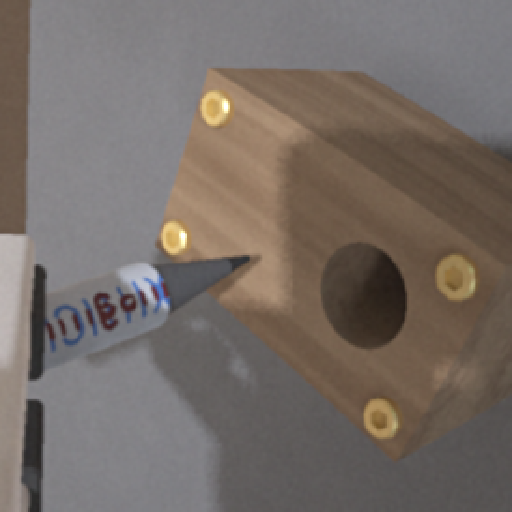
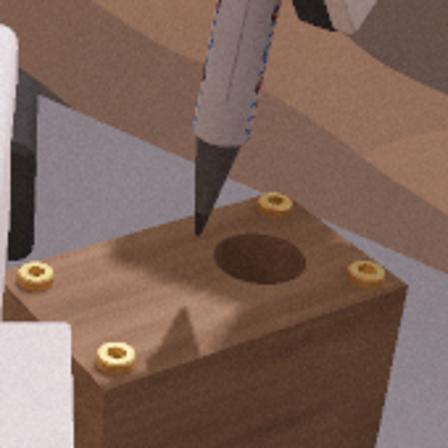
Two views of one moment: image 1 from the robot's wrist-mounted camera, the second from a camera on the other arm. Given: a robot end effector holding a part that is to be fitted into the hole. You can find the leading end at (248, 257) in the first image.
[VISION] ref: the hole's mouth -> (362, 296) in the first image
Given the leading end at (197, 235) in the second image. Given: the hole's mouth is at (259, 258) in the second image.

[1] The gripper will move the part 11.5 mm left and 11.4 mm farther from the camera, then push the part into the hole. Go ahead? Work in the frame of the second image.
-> No. That move goes the wrong way. Tilt the part's back end 6° left and 3° farther from the camera, pivoting on its leading end. Shift the part 11.5 mm right and 11.4 mm farther from the camera. Then slide it straight in.
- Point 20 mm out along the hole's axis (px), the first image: (282, 319)
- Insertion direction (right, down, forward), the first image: [0.82, -0.19, 0.54]
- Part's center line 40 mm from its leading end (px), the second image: (241, 34)
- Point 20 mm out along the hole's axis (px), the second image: (271, 165)
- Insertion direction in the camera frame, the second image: [-0.03, 0.83, 0.55]
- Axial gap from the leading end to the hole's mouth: 10.8 mm
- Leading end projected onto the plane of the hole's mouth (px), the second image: (192, 285)
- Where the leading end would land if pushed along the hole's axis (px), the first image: (290, 249)
